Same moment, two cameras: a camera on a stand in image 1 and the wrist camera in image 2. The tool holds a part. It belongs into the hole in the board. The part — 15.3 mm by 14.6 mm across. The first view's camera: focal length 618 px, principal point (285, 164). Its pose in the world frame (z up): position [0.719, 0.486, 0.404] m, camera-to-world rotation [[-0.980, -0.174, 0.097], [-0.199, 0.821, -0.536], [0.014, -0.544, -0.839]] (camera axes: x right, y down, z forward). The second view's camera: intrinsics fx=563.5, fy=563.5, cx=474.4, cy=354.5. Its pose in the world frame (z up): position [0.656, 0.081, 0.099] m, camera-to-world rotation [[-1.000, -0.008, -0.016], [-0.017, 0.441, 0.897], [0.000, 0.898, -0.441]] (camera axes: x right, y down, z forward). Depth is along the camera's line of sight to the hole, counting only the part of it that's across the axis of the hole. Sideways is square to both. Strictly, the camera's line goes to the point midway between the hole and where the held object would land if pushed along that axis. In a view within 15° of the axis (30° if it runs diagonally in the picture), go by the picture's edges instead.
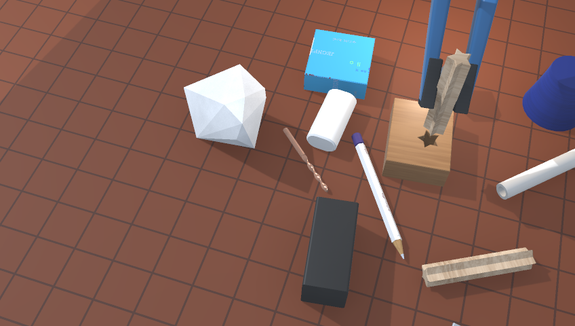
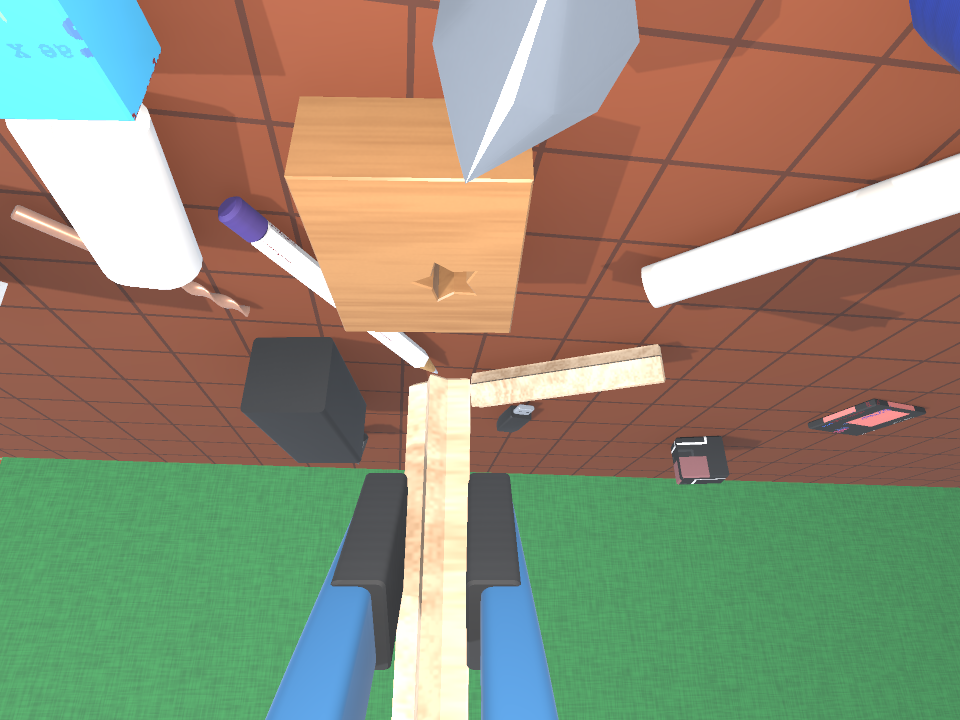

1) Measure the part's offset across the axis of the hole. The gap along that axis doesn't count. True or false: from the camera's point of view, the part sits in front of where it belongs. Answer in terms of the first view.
True
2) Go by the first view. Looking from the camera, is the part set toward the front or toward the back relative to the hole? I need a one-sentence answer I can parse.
It is set toward the front.
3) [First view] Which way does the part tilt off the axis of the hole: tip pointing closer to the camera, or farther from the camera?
Farther
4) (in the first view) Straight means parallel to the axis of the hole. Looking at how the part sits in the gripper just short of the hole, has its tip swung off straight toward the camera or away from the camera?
Its tip has swung 2° away from the camera.
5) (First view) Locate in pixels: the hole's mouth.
(429, 139)
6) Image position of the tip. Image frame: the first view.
(434, 128)
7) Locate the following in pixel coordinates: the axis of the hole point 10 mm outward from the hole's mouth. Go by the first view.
(431, 131)
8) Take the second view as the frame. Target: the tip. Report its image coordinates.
(443, 384)
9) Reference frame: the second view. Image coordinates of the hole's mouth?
(447, 283)
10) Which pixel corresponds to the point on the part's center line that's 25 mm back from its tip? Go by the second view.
(440, 489)
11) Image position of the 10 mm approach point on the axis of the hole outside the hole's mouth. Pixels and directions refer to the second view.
(446, 318)
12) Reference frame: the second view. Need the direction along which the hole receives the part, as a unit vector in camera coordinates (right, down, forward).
[0.00, -0.90, 0.44]
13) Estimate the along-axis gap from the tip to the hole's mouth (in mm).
23.6
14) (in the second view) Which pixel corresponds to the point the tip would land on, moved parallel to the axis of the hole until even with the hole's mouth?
(445, 299)
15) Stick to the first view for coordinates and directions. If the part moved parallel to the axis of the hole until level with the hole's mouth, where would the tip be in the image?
(427, 147)
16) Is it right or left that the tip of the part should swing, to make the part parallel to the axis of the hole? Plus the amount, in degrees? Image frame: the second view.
0°
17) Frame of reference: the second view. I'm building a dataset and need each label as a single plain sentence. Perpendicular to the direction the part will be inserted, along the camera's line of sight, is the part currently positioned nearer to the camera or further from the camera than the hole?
It is positioned further from the camera.
